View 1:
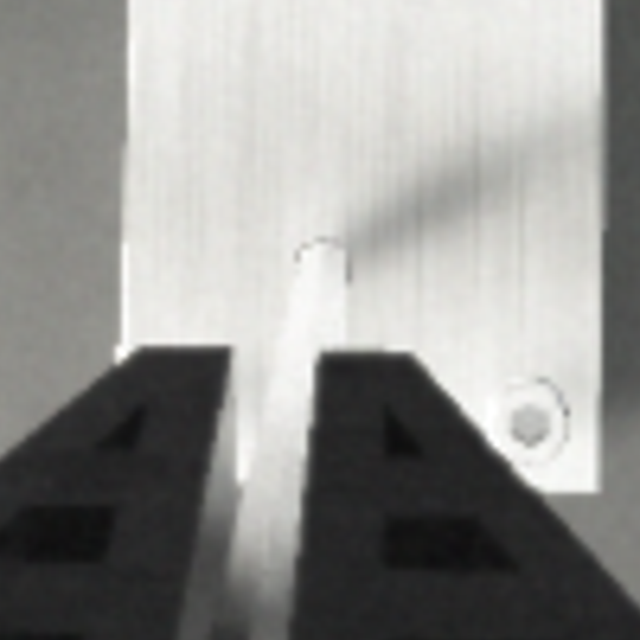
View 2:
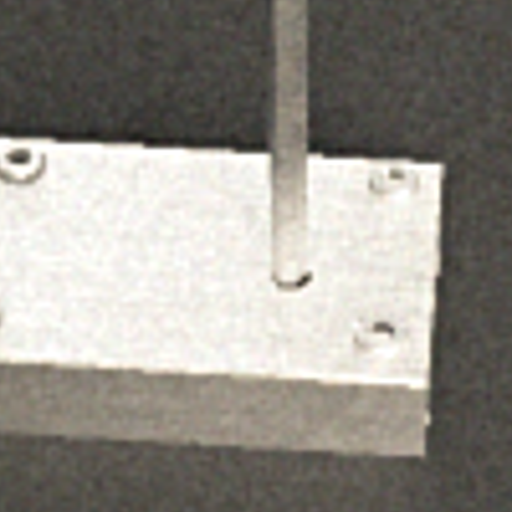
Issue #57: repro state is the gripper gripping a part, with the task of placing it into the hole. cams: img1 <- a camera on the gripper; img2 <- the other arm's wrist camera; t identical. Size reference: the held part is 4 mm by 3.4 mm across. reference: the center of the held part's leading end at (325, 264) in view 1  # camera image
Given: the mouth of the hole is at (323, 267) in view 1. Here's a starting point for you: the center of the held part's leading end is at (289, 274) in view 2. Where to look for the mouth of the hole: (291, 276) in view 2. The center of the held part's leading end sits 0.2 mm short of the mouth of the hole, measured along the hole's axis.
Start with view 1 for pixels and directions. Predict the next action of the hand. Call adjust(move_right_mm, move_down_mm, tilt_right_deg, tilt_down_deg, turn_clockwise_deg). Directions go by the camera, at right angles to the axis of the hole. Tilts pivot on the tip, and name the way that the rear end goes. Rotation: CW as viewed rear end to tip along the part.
adjust(-0.1, 0.3, 0, 0, 0)
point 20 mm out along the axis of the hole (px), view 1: (310, 342)
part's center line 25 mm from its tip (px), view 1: (307, 362)
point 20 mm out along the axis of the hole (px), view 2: (290, 141)
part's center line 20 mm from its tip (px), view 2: (287, 139)
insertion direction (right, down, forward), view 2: [-0.04, 0.77, 0.64]
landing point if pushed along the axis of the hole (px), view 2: (289, 275)
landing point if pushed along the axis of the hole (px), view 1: (325, 263)
